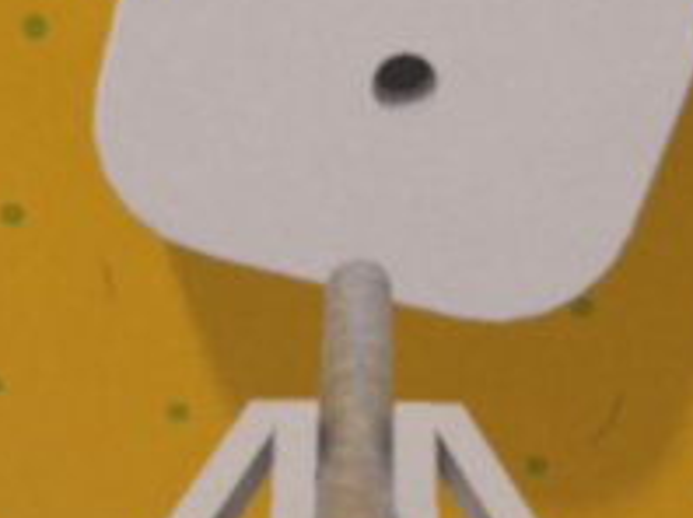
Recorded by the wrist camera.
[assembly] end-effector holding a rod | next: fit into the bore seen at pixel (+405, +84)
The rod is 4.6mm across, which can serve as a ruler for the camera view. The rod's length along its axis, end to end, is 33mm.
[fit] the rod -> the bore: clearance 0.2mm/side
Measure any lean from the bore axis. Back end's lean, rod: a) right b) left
b

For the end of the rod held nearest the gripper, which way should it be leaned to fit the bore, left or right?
right

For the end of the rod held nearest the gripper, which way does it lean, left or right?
left

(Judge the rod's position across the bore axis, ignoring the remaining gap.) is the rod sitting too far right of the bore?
no

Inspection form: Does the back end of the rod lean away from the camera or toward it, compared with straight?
The back end leans 2° away from the camera.

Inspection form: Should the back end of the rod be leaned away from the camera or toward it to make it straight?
The back end should be leaned 2° toward the camera.

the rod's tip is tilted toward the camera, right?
yes

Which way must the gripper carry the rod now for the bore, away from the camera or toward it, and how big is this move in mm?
Toward the camera, 8 mm.

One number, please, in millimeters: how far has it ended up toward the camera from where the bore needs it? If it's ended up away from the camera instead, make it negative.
-8 mm

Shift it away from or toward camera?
Toward
